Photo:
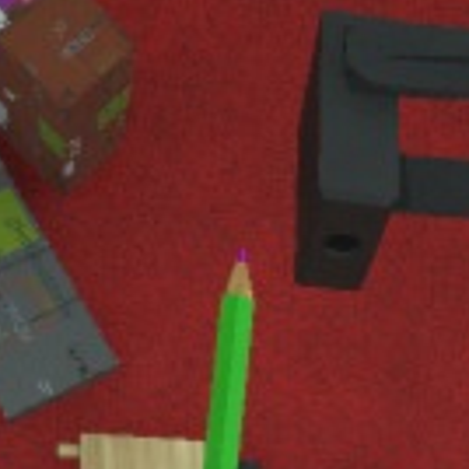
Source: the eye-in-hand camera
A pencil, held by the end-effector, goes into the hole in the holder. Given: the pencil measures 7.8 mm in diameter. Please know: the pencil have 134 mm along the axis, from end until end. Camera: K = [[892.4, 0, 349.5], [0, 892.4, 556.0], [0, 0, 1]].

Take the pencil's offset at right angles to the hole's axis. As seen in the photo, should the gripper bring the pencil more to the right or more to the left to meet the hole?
It should bring it more to the right.
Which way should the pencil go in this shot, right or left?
It should go right.
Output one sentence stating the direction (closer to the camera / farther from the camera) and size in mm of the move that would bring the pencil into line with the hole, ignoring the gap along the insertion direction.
Move it 24 mm farther from the camera.
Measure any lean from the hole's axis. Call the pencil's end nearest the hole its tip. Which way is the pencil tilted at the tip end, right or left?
Right
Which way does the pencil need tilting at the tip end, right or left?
Left
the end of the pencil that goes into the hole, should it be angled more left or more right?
left
